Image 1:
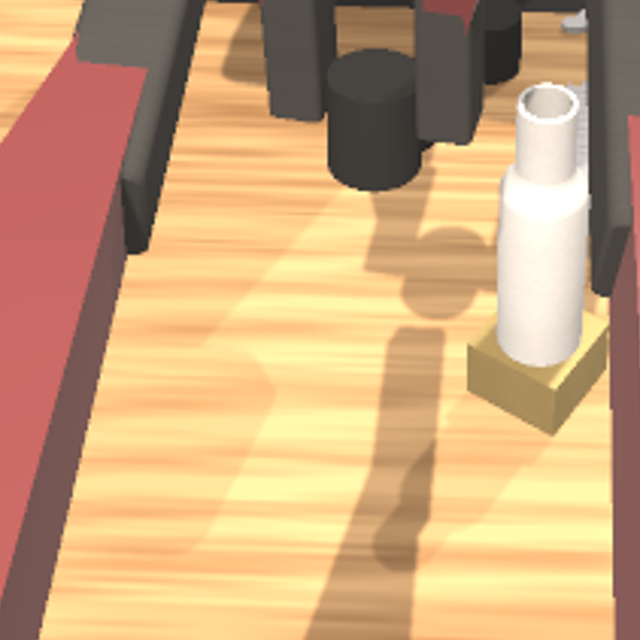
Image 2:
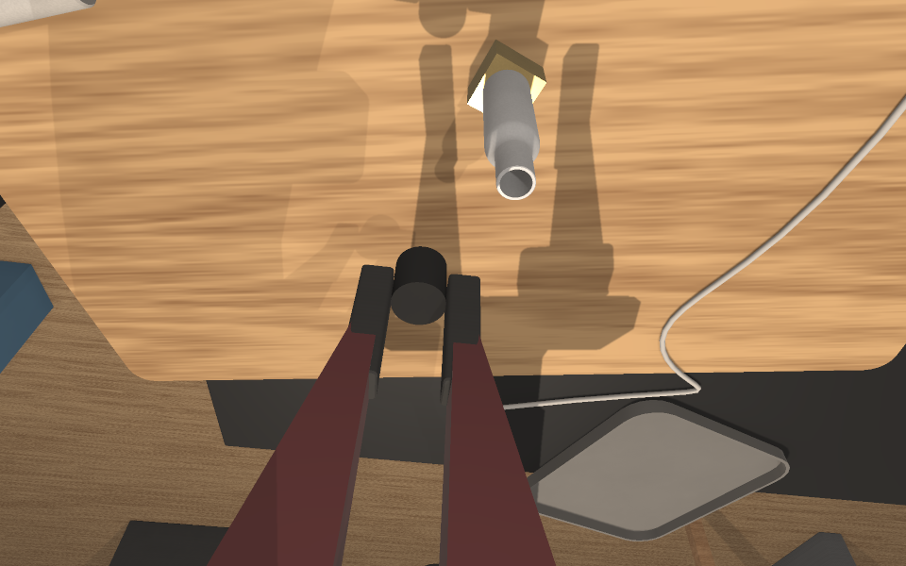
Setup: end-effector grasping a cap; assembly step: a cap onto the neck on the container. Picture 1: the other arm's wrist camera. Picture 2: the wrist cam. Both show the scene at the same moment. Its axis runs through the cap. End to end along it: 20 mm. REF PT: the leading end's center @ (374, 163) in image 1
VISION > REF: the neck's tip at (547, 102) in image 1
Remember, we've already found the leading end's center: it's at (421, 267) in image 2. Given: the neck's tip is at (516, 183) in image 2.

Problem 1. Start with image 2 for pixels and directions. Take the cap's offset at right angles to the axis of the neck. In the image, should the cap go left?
No
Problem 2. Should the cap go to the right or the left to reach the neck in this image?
The right
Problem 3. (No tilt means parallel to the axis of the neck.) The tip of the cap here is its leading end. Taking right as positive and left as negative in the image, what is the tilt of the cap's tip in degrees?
-1.5°
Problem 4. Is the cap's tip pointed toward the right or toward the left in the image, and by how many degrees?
Toward the left, 1.5°
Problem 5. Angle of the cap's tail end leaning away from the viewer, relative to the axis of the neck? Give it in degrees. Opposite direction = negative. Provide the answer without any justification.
-4.9
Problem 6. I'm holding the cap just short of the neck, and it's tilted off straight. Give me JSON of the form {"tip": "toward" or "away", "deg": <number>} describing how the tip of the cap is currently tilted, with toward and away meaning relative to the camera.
{"tip": "away", "deg": 4.9}
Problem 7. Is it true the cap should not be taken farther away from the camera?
Yes
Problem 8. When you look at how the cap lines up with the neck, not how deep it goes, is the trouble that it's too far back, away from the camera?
Yes
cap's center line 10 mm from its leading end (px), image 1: (375, 119)
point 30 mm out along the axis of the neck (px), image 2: (522, 243)
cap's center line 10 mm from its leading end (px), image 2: (420, 285)
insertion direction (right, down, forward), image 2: [0.02, -0.68, 0.73]
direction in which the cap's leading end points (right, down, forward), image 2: [-0.01, -0.62, 0.79]
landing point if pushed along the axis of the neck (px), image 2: (422, 254)
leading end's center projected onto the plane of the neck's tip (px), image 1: (375, 191)
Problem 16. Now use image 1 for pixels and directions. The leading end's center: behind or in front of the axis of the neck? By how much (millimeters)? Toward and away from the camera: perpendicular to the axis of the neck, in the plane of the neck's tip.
26 mm in front
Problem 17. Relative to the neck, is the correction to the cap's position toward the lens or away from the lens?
Away from the lens
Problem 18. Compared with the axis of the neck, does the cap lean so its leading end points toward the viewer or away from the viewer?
toward
